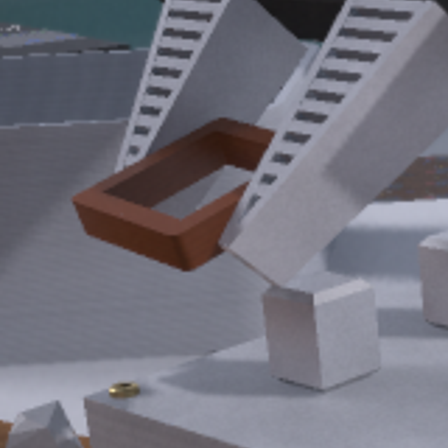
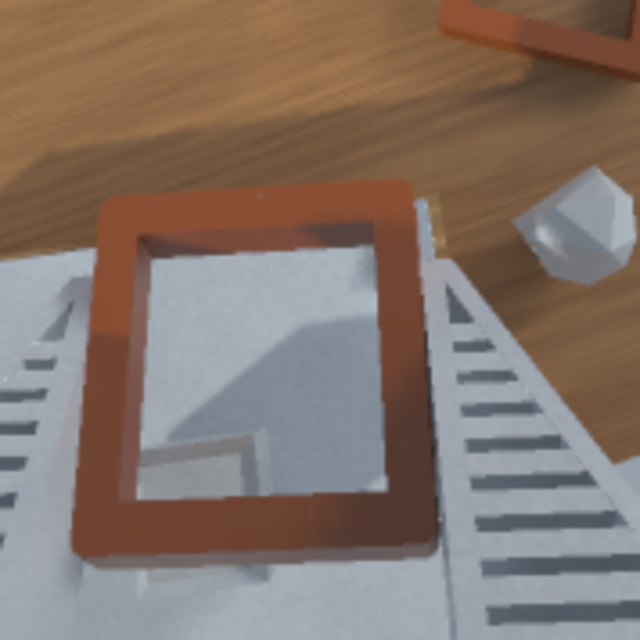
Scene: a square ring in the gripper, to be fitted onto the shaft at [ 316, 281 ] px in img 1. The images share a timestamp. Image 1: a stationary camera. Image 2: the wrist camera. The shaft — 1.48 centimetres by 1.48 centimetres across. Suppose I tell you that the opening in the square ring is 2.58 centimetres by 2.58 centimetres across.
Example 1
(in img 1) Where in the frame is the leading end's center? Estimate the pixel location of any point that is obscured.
(212, 208)

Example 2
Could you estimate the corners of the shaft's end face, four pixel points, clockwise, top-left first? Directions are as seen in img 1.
(272, 284), (319, 270), (360, 278), (314, 293)

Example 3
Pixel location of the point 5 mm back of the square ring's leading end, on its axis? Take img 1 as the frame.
(203, 184)

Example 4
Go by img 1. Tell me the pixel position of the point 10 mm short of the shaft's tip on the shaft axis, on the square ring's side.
(311, 229)

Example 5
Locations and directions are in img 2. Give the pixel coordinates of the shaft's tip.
(194, 517)

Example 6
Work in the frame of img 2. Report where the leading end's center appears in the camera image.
(263, 374)

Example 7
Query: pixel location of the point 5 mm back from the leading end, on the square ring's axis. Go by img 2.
(256, 360)

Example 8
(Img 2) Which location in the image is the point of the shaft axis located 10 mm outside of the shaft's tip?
(181, 528)

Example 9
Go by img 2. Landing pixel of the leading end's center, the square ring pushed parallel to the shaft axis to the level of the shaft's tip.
(276, 373)

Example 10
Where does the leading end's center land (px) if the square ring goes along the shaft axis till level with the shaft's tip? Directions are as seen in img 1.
(222, 290)

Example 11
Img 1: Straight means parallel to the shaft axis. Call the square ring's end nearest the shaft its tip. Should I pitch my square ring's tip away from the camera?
No.

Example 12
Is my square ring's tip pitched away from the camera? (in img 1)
Yes.

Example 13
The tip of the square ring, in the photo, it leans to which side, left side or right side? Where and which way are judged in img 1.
right

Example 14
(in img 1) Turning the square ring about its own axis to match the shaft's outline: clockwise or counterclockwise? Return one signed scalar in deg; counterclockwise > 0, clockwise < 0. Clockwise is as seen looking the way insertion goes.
5

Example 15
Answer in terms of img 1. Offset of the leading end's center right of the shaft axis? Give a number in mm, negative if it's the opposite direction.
-17
